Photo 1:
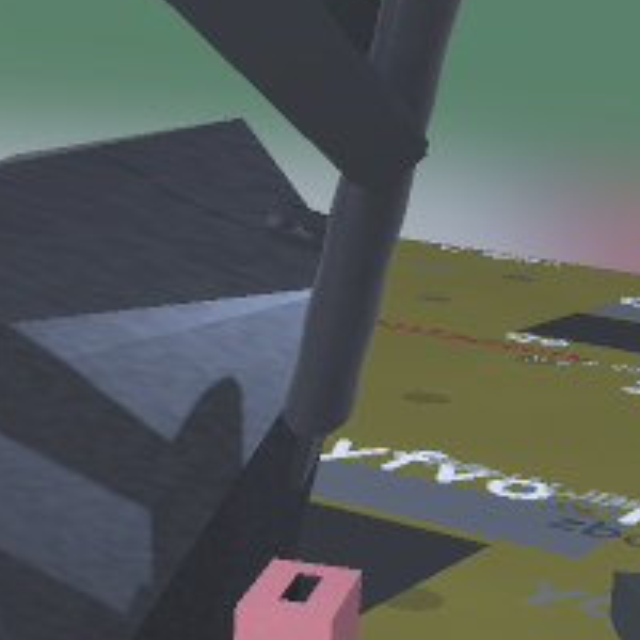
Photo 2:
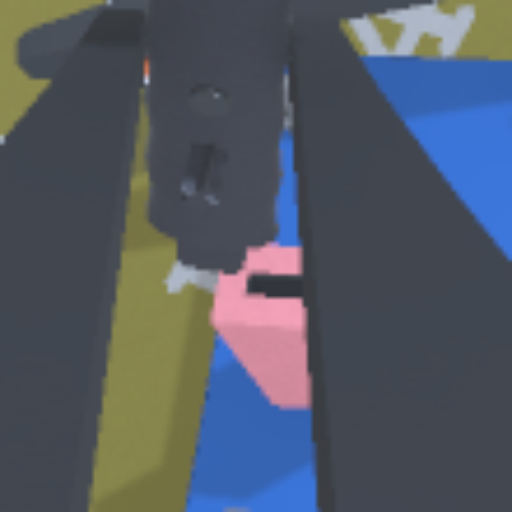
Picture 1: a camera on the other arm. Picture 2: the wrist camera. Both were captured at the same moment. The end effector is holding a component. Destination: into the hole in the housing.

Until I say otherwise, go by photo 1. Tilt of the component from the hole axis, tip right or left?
Left
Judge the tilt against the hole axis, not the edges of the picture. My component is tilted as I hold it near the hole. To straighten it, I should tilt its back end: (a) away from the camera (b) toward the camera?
a
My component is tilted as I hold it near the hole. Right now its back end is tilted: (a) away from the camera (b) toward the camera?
b
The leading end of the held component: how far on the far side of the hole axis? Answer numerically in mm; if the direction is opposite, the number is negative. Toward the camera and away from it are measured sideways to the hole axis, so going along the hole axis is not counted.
4.1
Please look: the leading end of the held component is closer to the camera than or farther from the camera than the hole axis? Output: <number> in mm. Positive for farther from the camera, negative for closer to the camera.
4.1
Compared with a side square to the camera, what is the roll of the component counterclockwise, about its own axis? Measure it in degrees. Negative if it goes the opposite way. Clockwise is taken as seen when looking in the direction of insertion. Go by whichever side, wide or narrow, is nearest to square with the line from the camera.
-7
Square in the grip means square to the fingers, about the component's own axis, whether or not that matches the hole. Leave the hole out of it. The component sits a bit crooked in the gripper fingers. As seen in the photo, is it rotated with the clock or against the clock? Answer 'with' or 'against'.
with
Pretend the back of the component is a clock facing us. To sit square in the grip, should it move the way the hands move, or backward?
It should move backward, 10°.
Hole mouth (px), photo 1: (301, 587)
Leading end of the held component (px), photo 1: (301, 477)
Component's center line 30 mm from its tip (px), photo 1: (399, 89)
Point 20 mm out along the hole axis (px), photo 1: (321, 313)
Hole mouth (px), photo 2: (283, 286)
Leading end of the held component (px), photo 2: (210, 266)
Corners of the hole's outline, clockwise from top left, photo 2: (250, 274), (319, 279), (316, 297), (247, 293)
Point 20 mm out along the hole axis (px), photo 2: (218, 185)
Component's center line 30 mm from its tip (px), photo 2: (217, 30)
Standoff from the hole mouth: 7.1 mm
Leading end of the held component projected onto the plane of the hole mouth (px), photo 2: (234, 299)
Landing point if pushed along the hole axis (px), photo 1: (294, 568)
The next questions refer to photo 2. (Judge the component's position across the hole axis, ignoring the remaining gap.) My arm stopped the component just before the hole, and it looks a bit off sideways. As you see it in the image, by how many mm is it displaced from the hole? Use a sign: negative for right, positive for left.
+4.1 mm
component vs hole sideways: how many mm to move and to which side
4.1 mm, right
